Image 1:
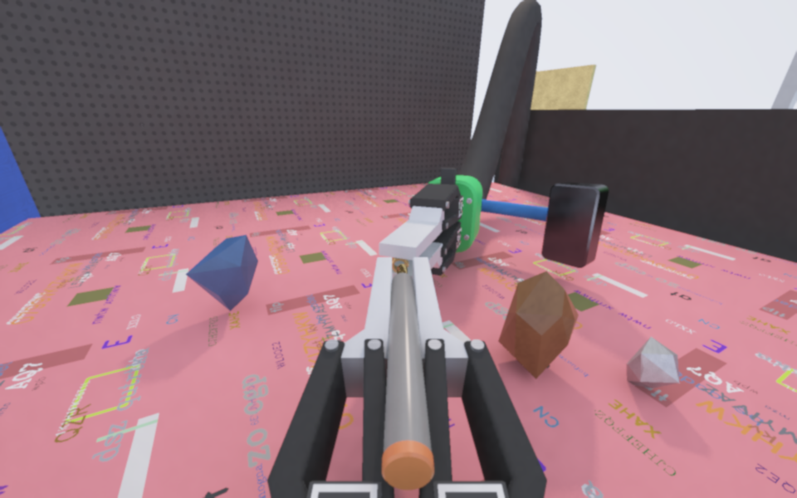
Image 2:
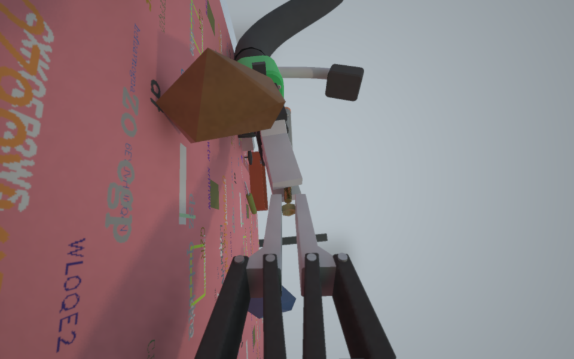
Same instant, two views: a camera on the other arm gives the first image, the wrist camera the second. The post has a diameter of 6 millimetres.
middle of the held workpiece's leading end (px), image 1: (399, 265)
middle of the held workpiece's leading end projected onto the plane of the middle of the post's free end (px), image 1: (399, 268)
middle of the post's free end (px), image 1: (402, 268)
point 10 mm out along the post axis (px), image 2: (288, 212)
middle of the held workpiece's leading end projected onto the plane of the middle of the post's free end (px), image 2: (287, 202)
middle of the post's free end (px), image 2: (288, 201)
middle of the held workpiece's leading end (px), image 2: (288, 206)
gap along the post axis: 0.0038 m

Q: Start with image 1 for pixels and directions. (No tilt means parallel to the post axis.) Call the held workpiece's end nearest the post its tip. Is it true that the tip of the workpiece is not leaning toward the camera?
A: Yes

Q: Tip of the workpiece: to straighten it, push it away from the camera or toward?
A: Toward
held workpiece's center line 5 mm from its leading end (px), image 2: (289, 212)
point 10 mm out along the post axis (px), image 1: (402, 261)
